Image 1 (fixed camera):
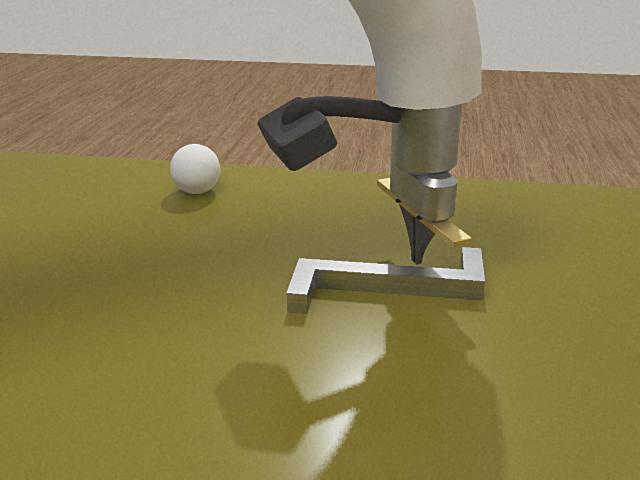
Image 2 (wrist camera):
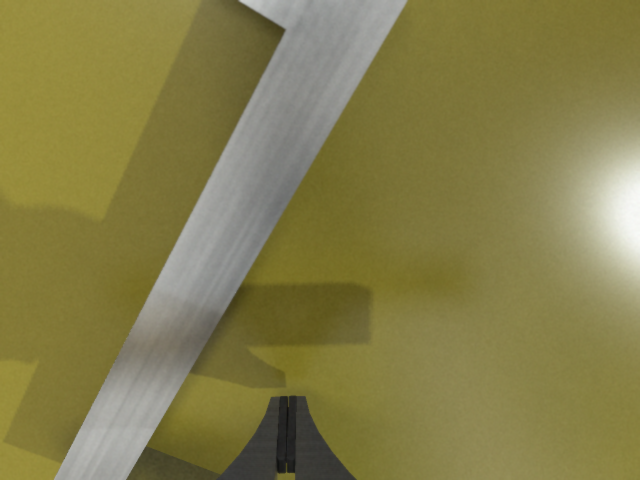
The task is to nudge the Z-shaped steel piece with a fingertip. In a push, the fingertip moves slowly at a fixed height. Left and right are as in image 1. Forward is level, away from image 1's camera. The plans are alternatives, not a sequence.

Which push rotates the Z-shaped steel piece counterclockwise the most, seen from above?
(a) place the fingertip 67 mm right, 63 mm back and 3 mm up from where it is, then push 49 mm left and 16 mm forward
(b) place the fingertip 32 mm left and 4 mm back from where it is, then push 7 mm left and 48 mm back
(b)

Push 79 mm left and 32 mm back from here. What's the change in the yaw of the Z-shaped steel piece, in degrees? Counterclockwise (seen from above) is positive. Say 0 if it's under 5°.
12

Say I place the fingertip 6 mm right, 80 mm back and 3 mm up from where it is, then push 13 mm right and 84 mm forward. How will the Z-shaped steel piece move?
It slides, and turns counterclockwise by about 35° (seen from above).

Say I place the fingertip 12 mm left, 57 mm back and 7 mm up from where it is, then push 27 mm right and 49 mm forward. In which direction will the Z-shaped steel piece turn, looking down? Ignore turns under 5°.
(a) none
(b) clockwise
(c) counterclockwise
c

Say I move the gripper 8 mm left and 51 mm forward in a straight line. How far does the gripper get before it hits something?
All the way

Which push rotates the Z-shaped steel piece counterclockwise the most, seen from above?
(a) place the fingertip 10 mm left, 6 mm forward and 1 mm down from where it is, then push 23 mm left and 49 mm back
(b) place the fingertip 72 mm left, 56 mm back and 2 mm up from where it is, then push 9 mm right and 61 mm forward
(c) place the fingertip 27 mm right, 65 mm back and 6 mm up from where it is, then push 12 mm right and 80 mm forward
(c)

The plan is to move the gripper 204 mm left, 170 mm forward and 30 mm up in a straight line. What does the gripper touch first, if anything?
The ball

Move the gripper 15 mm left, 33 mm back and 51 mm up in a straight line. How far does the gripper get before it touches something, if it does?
All the way

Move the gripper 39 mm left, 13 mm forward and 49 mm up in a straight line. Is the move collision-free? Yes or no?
Yes

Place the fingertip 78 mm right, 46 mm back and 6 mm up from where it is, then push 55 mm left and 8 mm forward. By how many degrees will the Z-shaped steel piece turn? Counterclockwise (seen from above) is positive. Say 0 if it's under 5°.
0

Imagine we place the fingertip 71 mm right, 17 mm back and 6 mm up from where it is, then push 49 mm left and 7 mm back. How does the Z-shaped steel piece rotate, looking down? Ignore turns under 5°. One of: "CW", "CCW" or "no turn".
no turn

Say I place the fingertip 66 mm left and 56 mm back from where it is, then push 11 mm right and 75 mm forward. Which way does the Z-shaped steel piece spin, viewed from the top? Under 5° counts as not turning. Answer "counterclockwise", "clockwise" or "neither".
clockwise

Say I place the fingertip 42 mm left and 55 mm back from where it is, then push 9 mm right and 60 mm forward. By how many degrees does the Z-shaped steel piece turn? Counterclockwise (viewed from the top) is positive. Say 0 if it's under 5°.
-33

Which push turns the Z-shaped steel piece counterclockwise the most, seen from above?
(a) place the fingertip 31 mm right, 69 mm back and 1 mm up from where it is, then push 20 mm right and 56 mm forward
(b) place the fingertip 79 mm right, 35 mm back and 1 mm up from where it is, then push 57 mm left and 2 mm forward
(a)
